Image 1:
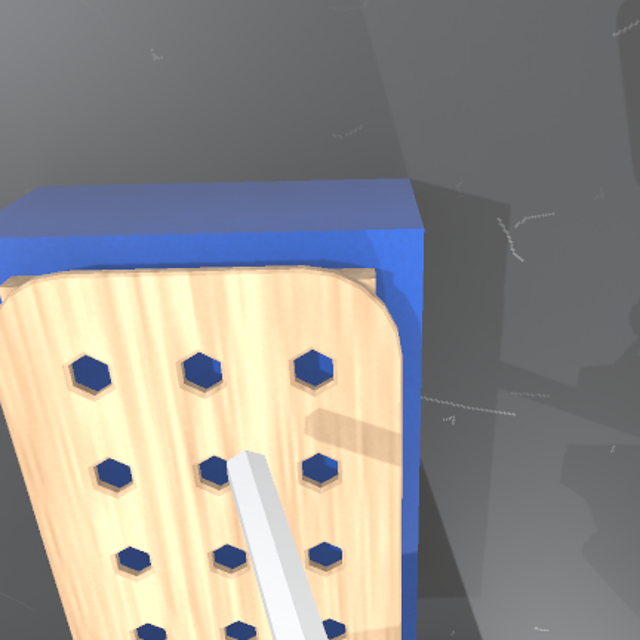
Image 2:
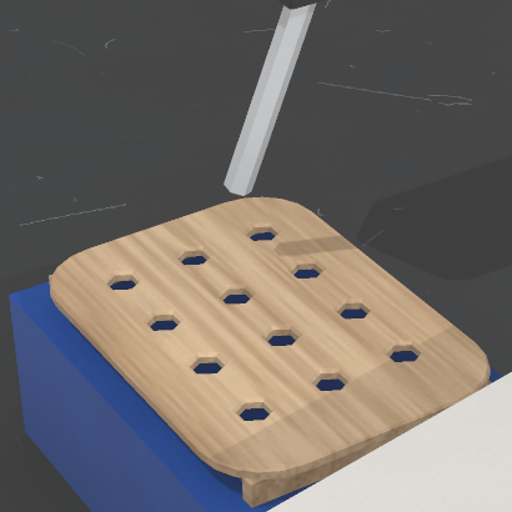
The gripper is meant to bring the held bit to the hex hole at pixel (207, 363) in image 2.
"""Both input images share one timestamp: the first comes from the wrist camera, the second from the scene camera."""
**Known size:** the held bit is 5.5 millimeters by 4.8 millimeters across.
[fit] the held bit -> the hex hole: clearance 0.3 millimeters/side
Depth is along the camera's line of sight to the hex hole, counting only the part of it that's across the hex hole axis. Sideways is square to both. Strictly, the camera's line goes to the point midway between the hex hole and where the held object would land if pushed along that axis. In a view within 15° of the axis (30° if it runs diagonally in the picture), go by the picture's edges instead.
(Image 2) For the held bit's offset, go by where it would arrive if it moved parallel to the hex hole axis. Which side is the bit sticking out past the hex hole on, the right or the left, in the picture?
right
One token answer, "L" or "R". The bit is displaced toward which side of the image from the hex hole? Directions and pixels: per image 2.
R
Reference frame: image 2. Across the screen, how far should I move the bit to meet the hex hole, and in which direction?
7.6 mm to the left
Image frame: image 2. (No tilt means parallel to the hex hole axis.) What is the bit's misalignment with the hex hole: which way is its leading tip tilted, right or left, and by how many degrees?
Left, 20 degrees
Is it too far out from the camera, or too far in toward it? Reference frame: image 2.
Too far out from the camera, 34.9 mm.
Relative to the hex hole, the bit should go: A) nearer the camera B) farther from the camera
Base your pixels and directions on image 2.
A
